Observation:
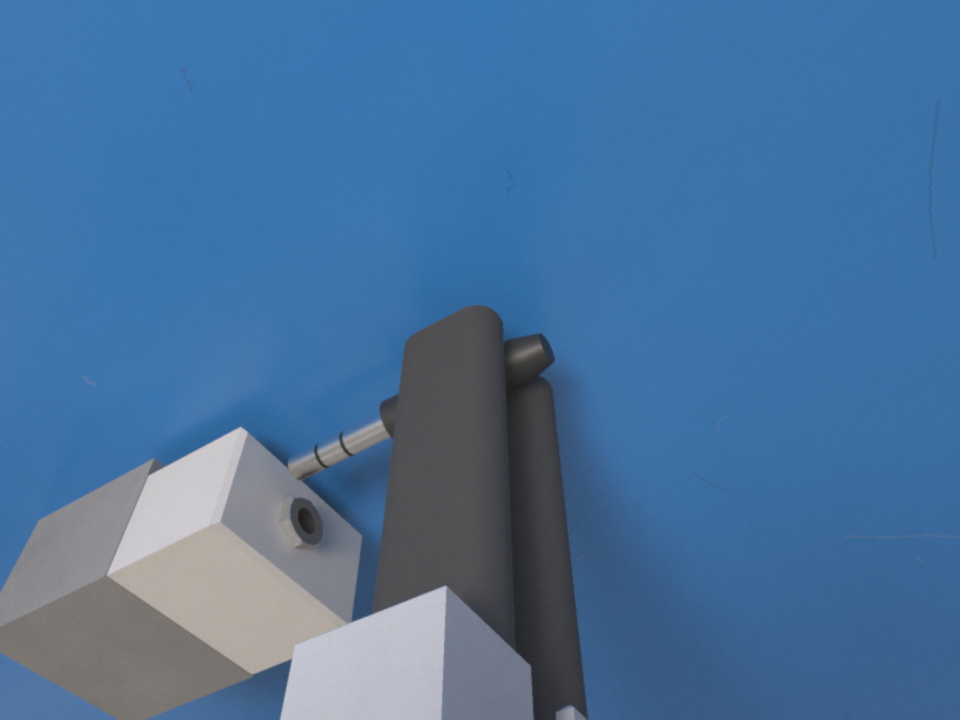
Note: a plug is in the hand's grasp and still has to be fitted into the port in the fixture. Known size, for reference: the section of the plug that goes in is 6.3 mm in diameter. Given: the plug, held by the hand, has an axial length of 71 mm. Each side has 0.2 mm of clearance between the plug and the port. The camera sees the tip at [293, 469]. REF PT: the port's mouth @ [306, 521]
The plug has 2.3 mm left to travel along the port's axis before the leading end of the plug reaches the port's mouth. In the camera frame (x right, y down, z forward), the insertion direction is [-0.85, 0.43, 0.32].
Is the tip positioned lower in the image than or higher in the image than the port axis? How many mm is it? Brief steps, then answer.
Tip at [293, 469], port at [306, 521]
Gap along the axis ≈ 2.3 mm
Pushed straight in, it lands at [286, 473]
Its miss has a component of 51.8 px toward the top of the picture
Scale that way ≈ 4.08 px/mm
Offset = 51.8 / 4.08 = 12.7 mm
Answer: 12.7 mm higher
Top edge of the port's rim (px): [301, 508]
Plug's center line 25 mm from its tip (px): [376, 430]
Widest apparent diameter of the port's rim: 28 px
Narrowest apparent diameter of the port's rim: 16 px
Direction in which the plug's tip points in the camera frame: [-0.85, 0.42, 0.33]
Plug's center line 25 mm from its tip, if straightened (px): [376, 429]
